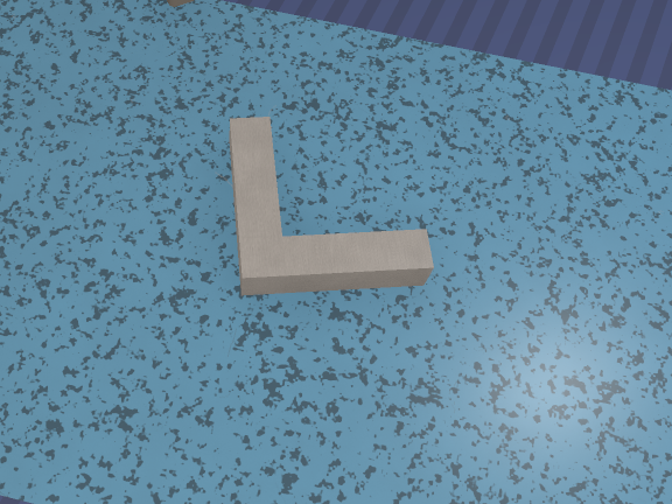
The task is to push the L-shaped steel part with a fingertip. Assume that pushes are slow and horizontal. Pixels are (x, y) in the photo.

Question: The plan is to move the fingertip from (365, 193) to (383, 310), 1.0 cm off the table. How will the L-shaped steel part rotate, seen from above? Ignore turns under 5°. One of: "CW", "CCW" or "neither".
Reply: CW
